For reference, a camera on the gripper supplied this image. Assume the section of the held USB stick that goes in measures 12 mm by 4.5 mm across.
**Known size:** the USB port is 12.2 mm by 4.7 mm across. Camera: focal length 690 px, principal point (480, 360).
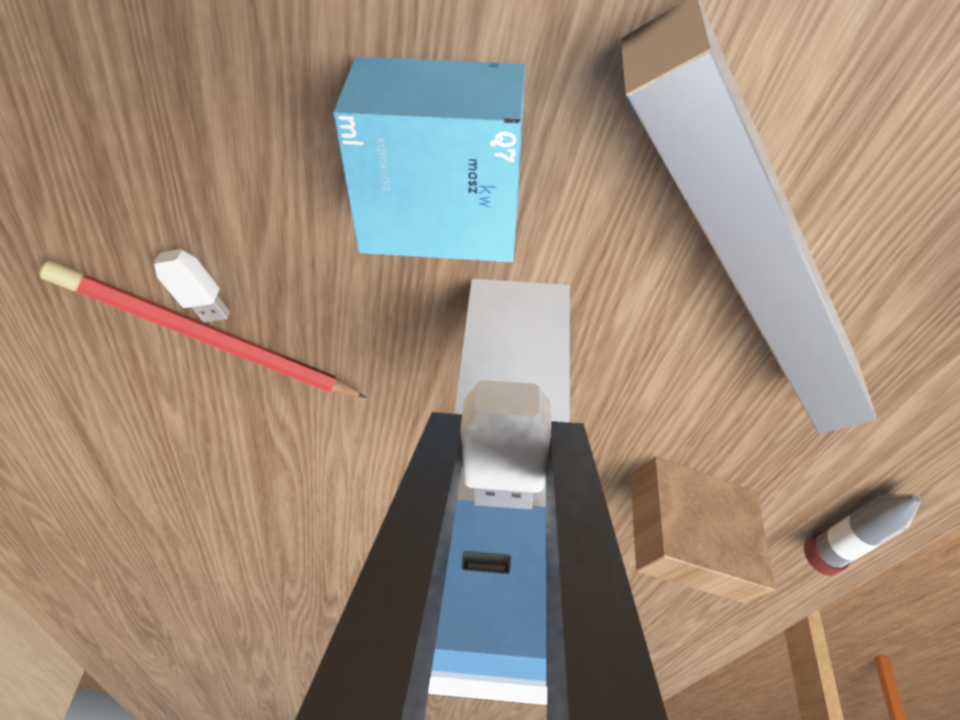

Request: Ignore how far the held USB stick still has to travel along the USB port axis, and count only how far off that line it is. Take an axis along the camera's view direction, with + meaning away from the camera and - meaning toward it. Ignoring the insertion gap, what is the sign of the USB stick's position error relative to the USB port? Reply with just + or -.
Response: -
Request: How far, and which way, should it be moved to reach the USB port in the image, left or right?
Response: 3 mm left
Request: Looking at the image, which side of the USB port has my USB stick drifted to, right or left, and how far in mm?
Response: Right, 3 mm
